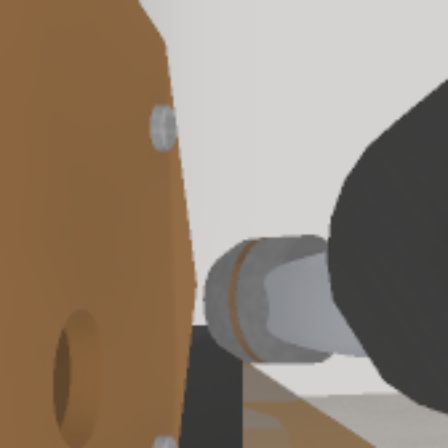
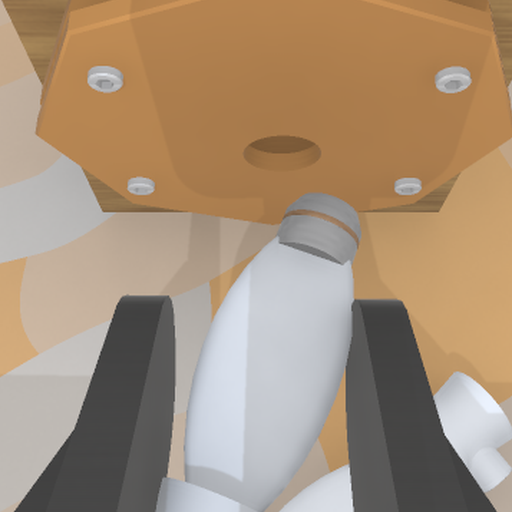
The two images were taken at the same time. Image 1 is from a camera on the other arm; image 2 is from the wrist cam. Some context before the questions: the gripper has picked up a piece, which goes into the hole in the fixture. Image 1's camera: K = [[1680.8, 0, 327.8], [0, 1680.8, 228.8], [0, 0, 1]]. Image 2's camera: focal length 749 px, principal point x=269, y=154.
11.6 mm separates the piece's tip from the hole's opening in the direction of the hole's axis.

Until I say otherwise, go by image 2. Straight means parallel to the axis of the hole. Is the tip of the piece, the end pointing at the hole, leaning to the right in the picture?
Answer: Yes
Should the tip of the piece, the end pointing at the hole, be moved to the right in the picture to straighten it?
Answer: No
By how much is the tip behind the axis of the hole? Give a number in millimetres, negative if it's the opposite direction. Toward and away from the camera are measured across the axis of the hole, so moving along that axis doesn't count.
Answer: -5.7
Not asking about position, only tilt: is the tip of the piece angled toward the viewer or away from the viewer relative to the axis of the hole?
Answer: away
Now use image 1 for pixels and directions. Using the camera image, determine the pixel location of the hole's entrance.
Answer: x=79, y=378
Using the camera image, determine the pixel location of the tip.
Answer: x=233, y=302
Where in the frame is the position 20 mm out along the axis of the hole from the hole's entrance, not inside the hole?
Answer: x=314, y=385
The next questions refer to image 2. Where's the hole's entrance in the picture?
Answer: x=282, y=154
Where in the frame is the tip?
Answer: x=328, y=210
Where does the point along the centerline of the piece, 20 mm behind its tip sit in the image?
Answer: x=278, y=347
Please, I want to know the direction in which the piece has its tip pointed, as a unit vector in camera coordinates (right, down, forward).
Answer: [0.34, -0.80, 0.50]
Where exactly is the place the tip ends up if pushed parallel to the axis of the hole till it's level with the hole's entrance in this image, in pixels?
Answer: x=325, y=134
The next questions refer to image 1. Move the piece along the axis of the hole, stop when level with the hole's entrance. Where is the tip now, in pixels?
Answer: x=104, y=299
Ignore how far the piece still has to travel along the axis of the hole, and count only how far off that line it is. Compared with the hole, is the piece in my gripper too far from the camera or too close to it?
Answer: It's too far from the camera.
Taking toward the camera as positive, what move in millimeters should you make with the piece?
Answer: 5.2 mm
